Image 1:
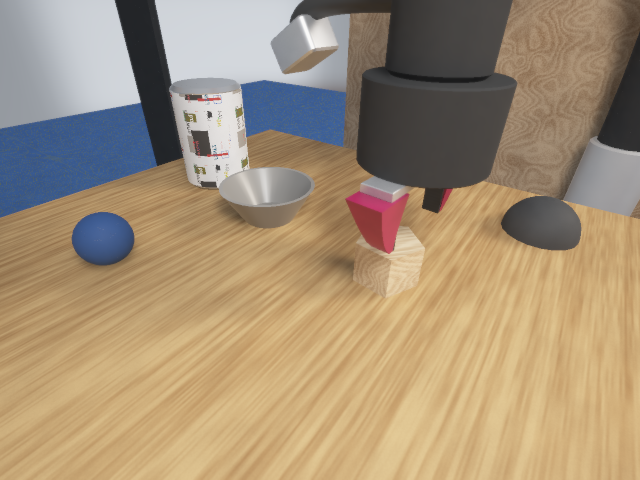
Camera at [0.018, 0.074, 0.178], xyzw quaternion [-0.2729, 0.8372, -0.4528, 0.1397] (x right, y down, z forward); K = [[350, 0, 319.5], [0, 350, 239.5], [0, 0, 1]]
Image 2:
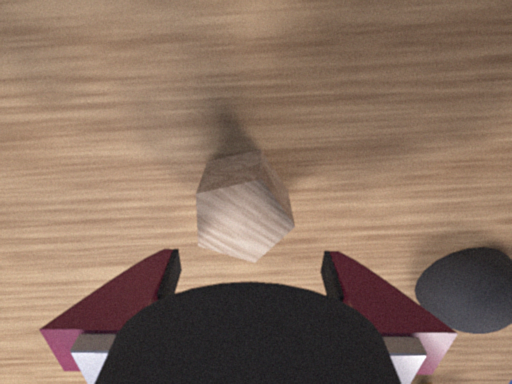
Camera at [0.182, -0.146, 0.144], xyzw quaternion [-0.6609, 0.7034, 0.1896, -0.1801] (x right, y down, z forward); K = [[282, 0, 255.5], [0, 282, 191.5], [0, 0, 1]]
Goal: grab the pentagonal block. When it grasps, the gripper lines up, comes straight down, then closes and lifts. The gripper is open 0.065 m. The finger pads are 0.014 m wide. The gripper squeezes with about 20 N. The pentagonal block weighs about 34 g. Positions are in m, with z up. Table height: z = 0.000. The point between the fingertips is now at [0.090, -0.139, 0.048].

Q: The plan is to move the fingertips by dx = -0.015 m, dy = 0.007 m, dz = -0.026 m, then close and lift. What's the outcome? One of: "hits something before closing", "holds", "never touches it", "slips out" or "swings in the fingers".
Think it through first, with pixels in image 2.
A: Open fingertips: [184, 247] and [299, 248]
Their height above the table: 0.022 m
Way in: clear.
The fingers overlap it by 0.013 m from their tips.
They meet a corner or a slope.
That's too steep for friction to hold.
Answer: slips out
